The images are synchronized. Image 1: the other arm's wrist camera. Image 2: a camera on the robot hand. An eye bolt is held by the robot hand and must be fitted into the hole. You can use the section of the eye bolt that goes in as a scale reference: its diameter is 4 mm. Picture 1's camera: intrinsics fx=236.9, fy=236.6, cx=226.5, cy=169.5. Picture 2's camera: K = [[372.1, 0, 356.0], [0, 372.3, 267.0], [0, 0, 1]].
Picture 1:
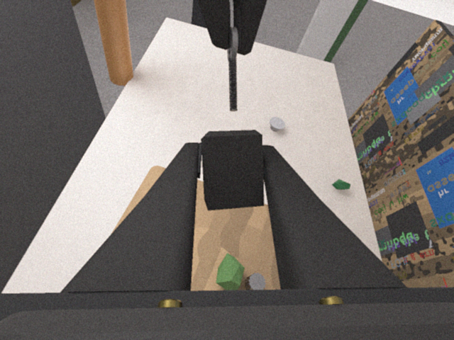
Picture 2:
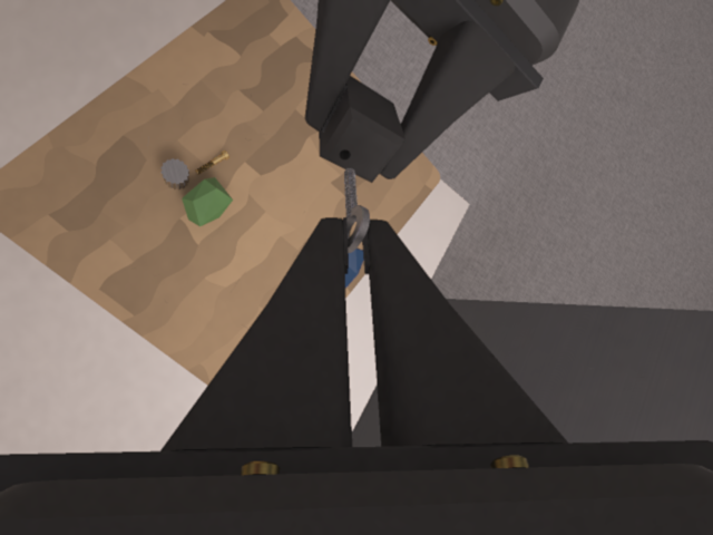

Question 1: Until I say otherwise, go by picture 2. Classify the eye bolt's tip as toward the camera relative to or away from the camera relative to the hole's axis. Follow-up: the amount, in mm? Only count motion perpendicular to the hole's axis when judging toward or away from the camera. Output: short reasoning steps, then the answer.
Picture 2: tip at (349, 172), hole at (344, 154)
Picture 1: tip at (233, 110), hole at (237, 132)
Let g be the gap along the axis, d the offset away from picture 2's camera, and s the offset to the right in picture 2
s ≈ 1.0 mm
In picture 2 it looks 6.1 mm out along the axis: 0.52 g + 0.85 d - 0.01 s = 6.1
In picture 1 it looks 10.0 mm out along the axis: 1.0 g - 0.04 d + 0.05 s = 10.0
Solving: g = 10.0 mm, d = 1.1 mm
Answer: away, 1.1 mm

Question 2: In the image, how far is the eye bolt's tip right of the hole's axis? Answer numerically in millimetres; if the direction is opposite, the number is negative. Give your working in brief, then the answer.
Tip at (349, 172), hole at (344, 154)
Gap along the axis ≈ 10.1 mm
Pushed straight in, it lands at (347, 157)
Its miss has a component of 2.7 px right
Scale that way ≈ 2.69 px/mm
Offset = 2.7 / 2.69 = 1.0 mm
Answer: 1.0

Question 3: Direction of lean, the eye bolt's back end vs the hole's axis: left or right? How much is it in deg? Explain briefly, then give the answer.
Tip at (349, 172)
30 mm back along its center line: (352, 229)
If it were straight, that would be at (355, 229)
The difference has a component of 2.9 px left
At about 3.33 px/mm, that's 2.9 / 3.33 = 0.9 mm
Its back end leans asin(0.9 / 30) = 2° that way, so its tip points right
Answer: left, 2°
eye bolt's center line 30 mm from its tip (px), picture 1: (232, 44)
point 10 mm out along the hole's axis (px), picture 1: (236, 110)
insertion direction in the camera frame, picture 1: [0.04, 0.99, 0.09]
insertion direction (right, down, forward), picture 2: [-0.08, -0.74, 0.67]
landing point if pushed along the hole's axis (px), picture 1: (234, 132)

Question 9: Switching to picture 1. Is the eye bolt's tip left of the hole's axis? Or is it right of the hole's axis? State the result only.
left

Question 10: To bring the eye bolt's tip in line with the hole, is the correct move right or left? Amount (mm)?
right, 1.5 mm
